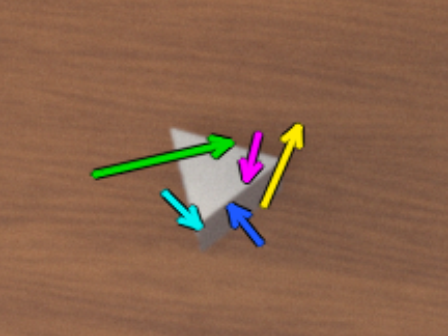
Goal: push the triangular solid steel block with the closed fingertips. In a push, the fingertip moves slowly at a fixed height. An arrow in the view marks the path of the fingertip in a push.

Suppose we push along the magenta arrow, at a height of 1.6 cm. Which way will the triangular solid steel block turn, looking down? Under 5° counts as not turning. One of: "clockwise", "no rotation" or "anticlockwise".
clockwise
